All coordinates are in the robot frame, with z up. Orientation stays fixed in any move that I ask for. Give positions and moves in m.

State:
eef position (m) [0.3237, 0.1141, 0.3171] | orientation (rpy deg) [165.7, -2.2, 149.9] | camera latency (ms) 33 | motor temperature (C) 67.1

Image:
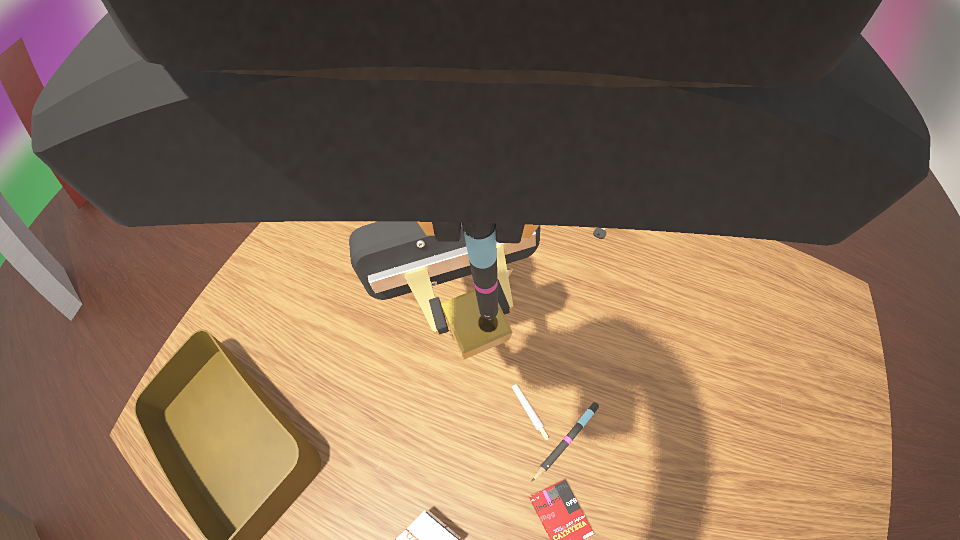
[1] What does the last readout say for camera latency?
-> 33 ms
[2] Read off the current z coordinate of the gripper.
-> 0.3171 m
